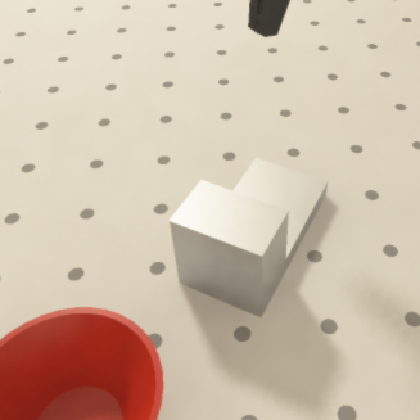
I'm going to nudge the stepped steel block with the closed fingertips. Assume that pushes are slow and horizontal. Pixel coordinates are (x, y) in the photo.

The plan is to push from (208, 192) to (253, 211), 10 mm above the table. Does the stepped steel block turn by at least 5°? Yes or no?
Yes
